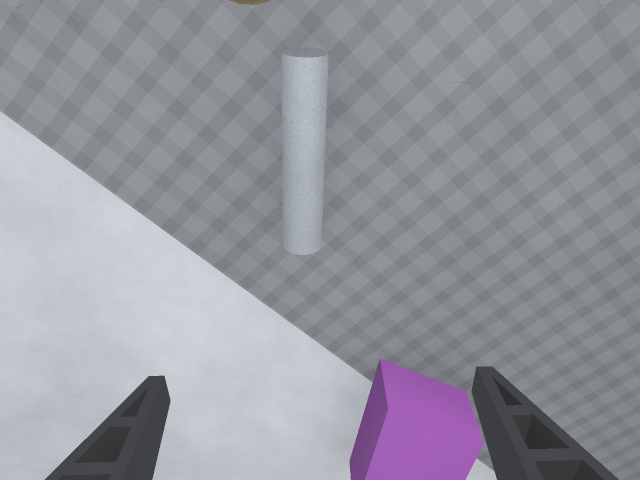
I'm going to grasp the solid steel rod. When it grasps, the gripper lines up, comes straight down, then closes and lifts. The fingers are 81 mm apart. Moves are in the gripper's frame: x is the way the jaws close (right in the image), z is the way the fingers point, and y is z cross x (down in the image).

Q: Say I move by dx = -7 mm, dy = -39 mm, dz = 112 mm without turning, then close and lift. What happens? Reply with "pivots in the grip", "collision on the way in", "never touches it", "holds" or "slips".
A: holds

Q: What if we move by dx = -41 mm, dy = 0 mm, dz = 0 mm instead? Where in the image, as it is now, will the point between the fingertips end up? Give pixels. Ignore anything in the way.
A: (165, 388)

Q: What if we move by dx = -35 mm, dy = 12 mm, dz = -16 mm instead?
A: (183, 470)

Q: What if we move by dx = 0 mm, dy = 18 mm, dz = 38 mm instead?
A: (319, 335)

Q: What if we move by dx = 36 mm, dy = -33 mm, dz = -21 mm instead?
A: (503, 341)

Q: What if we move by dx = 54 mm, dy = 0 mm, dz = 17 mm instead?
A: (503, 333)

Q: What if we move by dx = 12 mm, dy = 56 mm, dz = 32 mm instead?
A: (352, 421)
